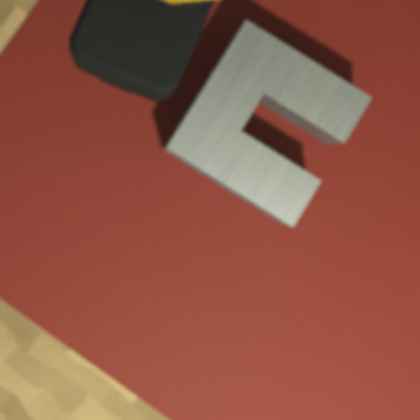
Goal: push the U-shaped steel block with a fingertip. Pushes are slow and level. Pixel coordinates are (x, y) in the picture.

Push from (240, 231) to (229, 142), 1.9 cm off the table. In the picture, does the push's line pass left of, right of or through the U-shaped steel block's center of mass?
Left of it

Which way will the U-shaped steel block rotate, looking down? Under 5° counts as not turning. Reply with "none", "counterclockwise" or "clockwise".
clockwise
